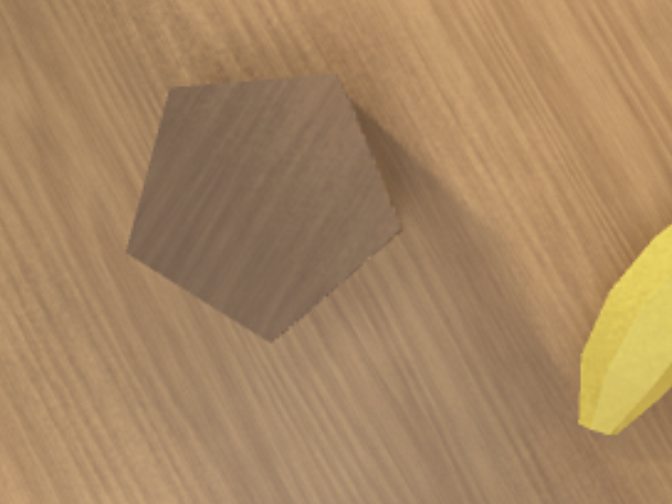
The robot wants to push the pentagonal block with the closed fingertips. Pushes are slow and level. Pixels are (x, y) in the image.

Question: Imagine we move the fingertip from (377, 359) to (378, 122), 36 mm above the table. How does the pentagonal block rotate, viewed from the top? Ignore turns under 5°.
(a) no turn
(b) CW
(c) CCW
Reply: c
